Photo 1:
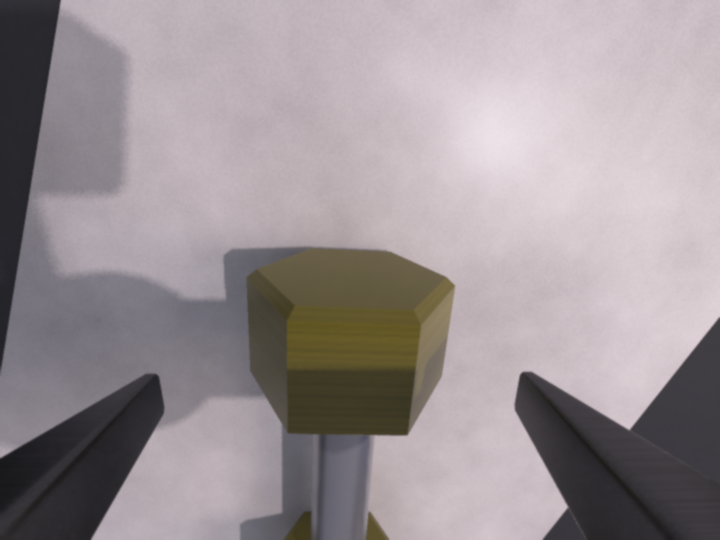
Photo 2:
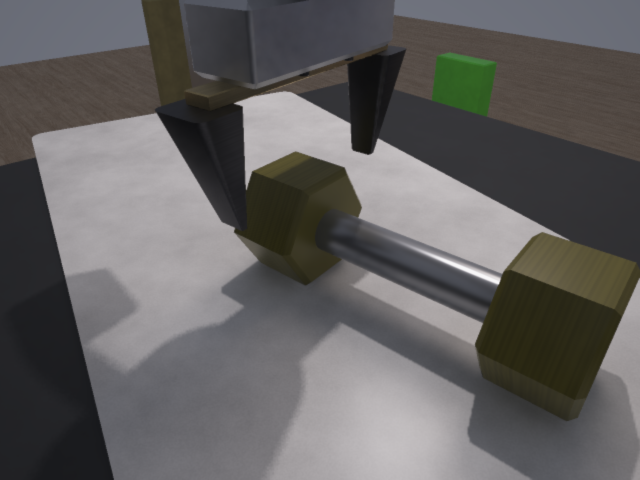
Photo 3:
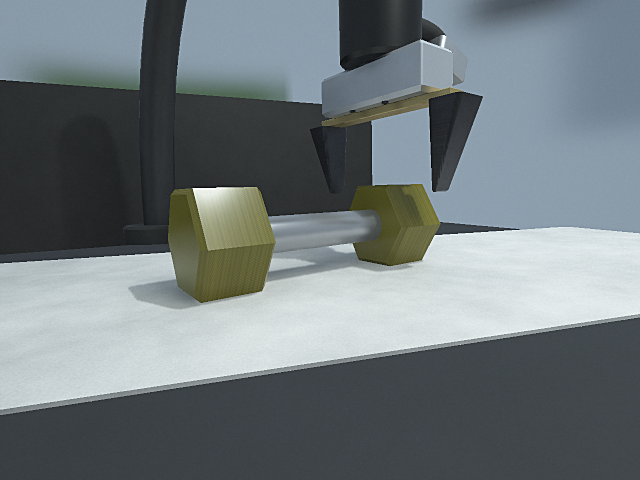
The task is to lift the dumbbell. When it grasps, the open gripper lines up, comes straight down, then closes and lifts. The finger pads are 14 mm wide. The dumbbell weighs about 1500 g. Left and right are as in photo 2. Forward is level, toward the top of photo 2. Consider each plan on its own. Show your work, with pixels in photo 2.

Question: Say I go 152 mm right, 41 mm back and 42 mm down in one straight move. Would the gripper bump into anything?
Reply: Path of the gripper's tip: (307, 184) to (602, 291)
Height above the table: 55 mm to 13 mm
After 107 mm, a finger hits the dumbbell at (472, 308).
Answer: Yes.

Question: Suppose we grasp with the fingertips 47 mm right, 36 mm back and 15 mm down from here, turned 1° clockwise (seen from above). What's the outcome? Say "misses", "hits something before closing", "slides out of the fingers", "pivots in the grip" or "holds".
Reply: Open fingertips: (337, 298) and (449, 203)
Their height above the table: 40 mm
Way in: clear.
The fingers overlap it by 3 mm from their tips.
They meet a corner or a slope.
That's too steep for friction to hold.
Answer: slides out of the fingers

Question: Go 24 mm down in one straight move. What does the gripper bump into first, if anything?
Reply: Path of the gripper's tip: (307, 184) to (308, 222)
Height above the table: 55 mm to 31 mm
Nothing is in the way.
Answer: Nothing
